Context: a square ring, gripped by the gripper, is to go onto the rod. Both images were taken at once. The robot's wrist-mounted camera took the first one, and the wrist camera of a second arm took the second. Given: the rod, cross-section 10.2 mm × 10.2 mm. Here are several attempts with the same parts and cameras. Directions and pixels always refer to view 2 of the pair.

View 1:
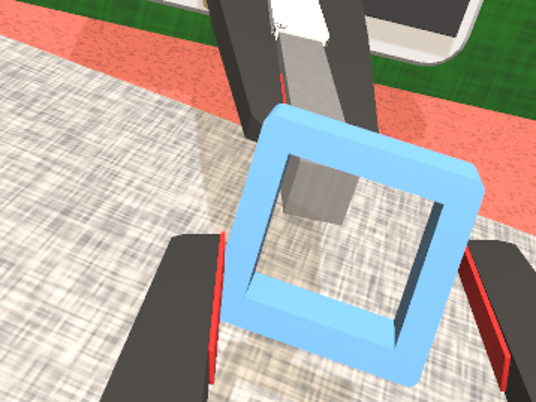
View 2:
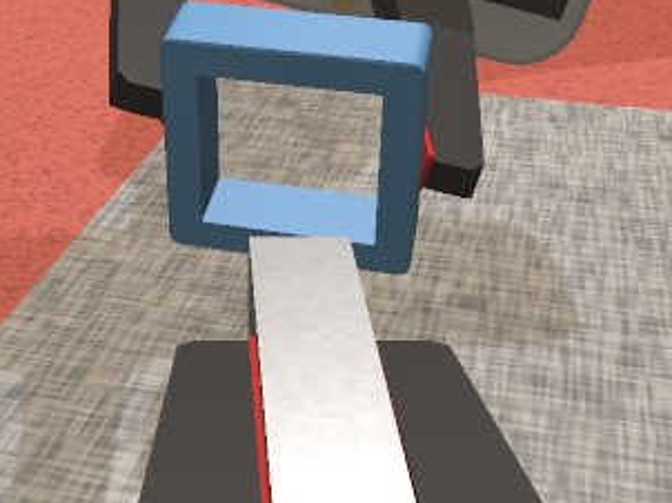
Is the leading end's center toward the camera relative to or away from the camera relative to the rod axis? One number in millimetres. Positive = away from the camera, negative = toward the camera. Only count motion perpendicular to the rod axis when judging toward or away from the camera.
-5.3
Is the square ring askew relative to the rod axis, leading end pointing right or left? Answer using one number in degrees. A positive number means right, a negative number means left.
-16
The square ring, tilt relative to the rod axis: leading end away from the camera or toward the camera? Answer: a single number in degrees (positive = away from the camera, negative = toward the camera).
10
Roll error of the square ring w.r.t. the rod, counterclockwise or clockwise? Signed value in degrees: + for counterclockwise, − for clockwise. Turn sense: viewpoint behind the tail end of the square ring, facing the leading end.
0
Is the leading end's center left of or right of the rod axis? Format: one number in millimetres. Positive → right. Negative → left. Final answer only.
1.0
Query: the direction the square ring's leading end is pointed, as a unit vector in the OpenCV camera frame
[-0.25, 0.51, -0.82]

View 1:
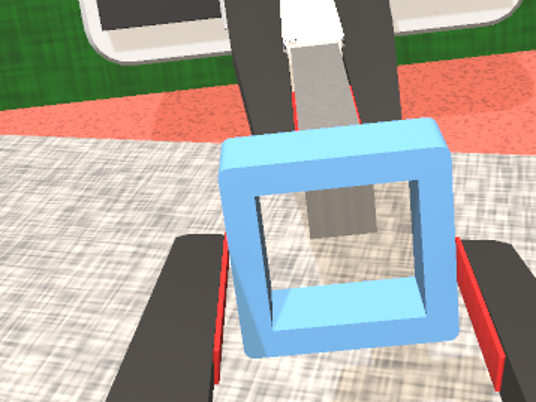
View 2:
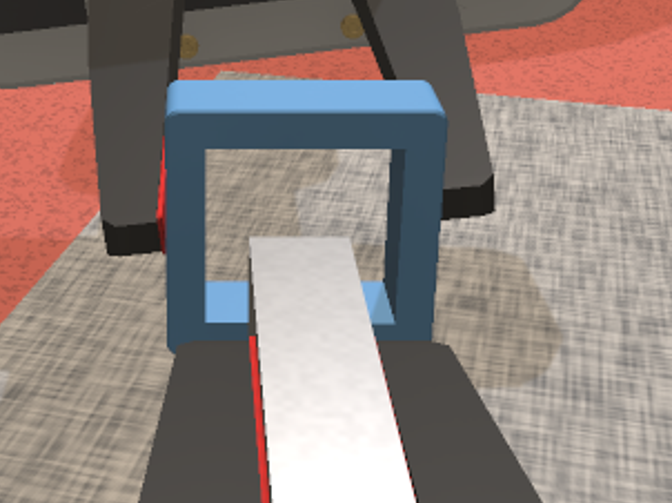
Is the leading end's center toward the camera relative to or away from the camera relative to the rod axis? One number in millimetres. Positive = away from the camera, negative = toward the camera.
-1.3
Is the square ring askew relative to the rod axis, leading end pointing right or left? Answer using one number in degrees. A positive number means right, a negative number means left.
0
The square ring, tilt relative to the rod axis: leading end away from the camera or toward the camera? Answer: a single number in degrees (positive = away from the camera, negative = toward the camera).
0
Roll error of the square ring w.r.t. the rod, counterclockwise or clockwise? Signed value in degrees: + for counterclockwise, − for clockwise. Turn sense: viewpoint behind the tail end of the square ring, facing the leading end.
0
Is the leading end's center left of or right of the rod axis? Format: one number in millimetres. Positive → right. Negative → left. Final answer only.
1.3
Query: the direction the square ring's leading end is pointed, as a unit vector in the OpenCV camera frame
[0.00, 0.34, -0.94]

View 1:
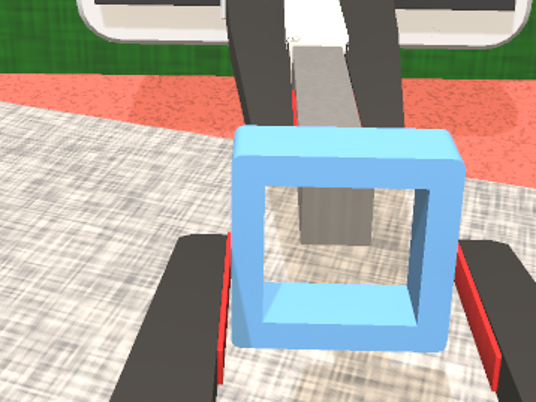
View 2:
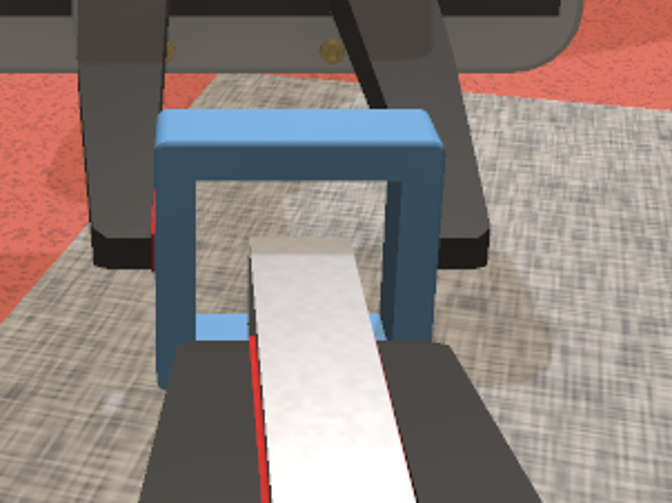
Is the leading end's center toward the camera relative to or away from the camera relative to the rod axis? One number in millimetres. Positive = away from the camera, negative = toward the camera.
0.0
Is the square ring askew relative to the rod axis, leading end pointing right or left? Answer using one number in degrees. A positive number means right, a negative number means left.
0
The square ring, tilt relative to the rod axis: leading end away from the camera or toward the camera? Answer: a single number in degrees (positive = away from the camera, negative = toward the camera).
0
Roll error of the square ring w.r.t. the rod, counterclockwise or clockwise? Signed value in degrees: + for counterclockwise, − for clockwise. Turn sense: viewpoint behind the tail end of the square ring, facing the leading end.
0
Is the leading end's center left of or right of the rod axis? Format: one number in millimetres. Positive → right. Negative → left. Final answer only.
0.0
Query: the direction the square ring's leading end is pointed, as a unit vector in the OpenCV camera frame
[0.00, 0.34, -0.94]

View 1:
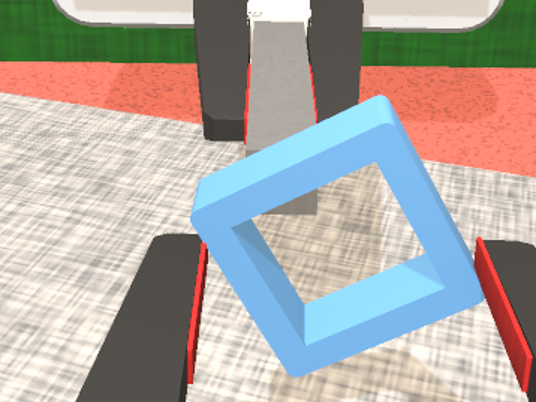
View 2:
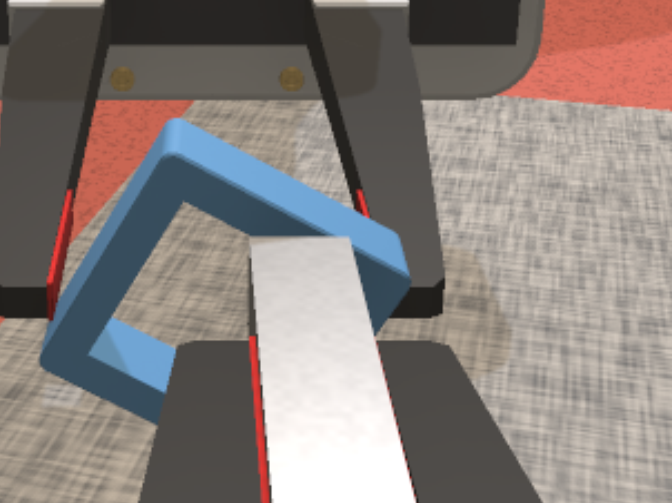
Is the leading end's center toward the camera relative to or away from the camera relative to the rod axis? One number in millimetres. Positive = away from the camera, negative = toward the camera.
4.7
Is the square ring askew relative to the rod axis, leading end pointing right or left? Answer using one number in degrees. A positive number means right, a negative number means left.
-2
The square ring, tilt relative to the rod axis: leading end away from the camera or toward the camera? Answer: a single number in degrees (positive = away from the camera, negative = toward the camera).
0
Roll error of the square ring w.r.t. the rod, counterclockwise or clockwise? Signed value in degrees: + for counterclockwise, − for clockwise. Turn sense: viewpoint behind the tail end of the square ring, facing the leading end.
29
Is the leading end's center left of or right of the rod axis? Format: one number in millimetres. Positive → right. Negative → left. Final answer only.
-8.3
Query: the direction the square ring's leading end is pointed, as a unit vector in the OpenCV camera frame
[-0.03, 0.34, -0.94]

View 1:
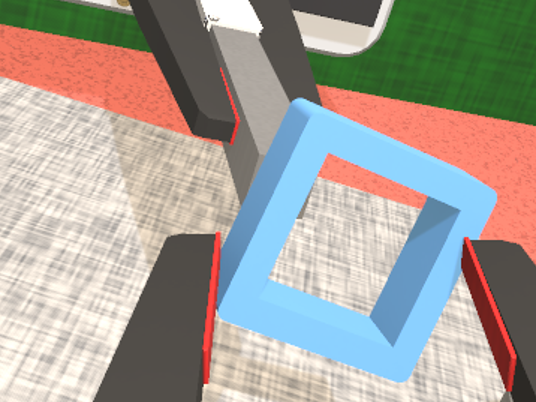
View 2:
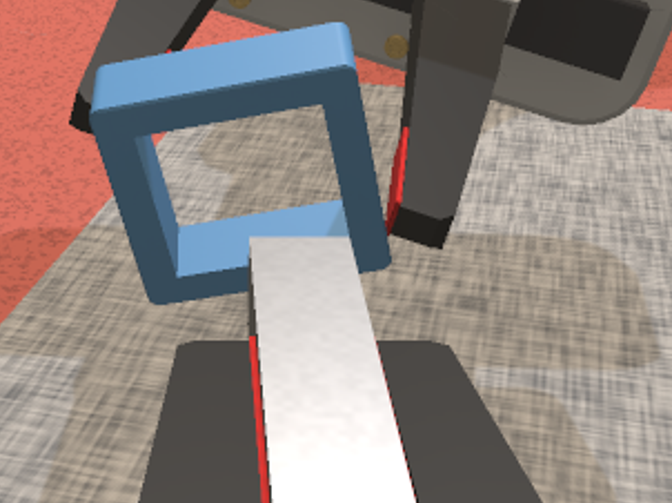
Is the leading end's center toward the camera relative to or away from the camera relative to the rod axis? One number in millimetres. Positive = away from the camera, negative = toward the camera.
-3.5
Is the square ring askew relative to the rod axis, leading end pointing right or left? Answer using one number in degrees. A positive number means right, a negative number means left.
-2
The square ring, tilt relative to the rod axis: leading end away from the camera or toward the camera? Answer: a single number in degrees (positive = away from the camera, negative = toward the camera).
13
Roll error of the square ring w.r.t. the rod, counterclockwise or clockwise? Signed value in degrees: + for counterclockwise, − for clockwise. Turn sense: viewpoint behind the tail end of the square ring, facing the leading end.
-13
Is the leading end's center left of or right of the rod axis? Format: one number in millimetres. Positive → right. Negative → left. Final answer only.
-4.4
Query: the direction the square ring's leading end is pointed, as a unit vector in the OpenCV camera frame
[-0.01, 0.54, -0.84]
